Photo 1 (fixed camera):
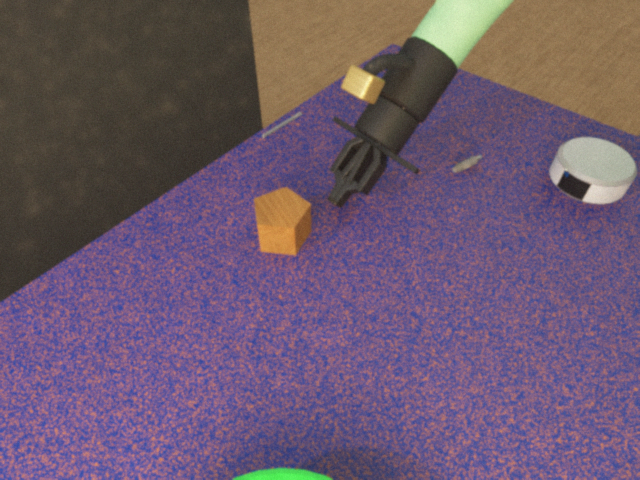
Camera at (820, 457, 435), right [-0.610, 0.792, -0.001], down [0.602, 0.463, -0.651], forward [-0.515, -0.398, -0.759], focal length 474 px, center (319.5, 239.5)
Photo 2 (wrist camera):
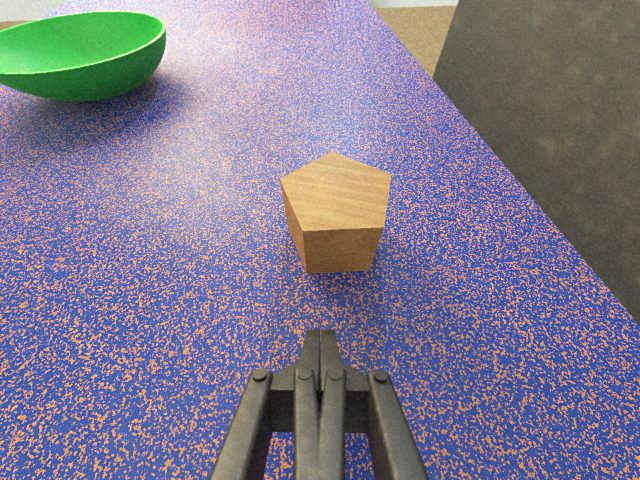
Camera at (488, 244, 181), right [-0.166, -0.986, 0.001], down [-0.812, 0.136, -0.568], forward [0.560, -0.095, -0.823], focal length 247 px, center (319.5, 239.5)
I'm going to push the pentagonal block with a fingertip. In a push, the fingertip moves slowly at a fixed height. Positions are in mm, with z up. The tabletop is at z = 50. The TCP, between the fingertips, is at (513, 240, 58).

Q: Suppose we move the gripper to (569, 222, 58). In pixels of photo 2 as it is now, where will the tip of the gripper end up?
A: (332, 241)

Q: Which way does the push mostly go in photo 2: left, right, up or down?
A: up

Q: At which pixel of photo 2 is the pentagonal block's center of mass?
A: (335, 216)

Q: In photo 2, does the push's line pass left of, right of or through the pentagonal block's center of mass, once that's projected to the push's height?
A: Through it

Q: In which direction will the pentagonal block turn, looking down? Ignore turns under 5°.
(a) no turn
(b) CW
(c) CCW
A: a
